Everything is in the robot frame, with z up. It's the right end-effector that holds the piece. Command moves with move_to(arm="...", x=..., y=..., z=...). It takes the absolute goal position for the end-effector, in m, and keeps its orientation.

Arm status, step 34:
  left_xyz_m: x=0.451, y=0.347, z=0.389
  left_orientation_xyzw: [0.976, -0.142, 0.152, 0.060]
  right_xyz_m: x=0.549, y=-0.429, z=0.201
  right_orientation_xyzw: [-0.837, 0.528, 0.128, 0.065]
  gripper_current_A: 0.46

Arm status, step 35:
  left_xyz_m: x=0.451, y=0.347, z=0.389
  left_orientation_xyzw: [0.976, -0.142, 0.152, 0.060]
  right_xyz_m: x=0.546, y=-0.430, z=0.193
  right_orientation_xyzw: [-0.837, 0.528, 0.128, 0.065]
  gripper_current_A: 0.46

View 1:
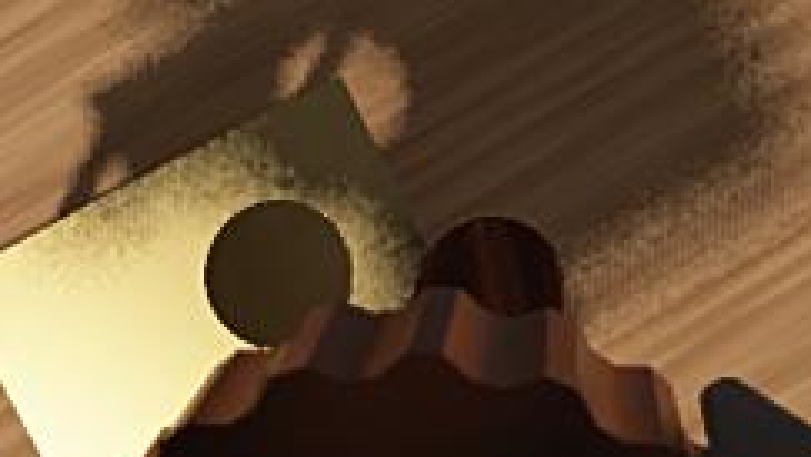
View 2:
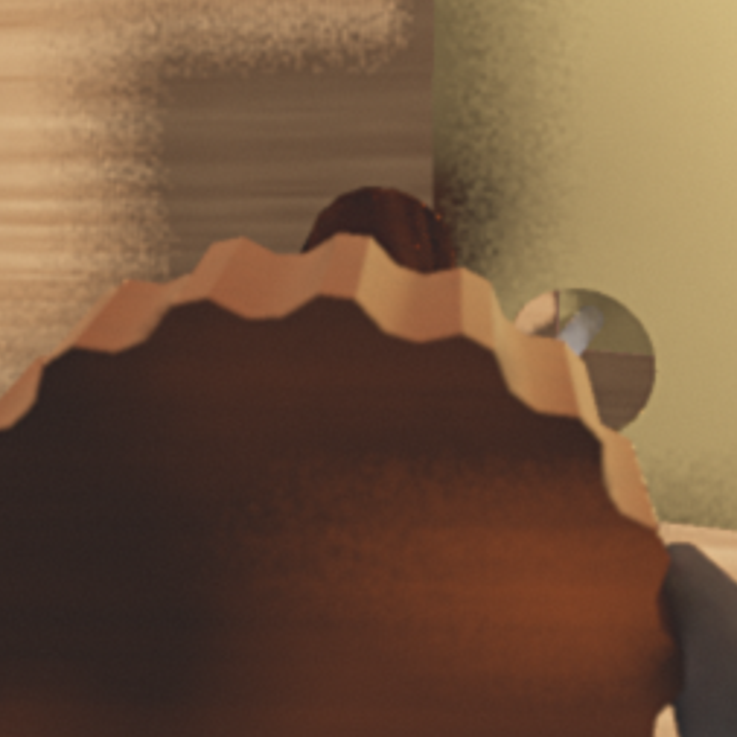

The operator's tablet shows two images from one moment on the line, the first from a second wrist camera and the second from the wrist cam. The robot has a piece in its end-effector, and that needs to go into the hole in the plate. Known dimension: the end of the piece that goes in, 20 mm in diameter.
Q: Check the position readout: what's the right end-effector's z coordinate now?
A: 0.193
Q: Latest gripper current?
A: 0.46 A
